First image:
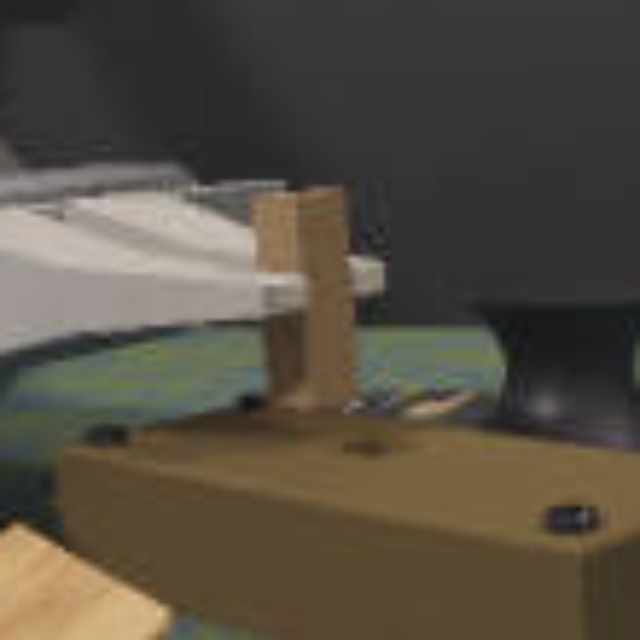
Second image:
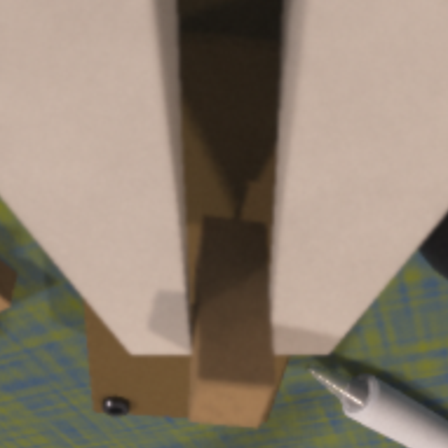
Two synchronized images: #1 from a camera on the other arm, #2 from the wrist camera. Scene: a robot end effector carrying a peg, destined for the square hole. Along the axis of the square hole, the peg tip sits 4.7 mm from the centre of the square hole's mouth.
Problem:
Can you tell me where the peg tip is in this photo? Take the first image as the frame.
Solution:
(315, 405)

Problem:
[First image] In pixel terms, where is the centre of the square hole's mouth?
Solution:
(377, 447)

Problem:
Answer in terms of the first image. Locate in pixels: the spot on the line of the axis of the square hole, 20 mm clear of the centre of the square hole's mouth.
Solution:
(370, 298)

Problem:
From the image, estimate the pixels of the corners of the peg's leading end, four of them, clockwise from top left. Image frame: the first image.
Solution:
(273, 408), (317, 399), (357, 402), (312, 412)

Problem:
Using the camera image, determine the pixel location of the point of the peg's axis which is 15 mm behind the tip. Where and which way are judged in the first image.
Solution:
(306, 296)

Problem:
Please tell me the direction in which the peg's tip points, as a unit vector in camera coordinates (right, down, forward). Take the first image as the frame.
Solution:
[0.07, 0.98, 0.17]

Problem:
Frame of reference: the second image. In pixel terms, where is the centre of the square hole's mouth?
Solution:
(223, 266)

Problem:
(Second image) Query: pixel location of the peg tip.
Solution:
(229, 239)

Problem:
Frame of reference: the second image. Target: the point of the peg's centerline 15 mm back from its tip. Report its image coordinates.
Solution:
(230, 316)

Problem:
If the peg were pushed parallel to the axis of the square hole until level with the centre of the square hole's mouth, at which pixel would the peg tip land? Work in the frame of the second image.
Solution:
(229, 217)

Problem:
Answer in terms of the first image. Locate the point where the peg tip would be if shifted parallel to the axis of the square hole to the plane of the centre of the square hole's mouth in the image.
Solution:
(317, 438)

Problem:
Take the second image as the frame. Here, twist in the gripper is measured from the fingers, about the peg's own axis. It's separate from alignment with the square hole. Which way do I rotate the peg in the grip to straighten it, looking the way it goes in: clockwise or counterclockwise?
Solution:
counterclockwise

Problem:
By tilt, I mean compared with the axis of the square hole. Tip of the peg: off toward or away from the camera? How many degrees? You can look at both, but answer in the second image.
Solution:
Away, 3°

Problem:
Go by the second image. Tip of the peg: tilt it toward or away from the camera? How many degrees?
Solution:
Toward, 3°

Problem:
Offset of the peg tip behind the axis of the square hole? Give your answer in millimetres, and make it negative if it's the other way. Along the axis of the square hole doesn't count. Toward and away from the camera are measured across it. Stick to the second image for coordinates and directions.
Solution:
-11.0
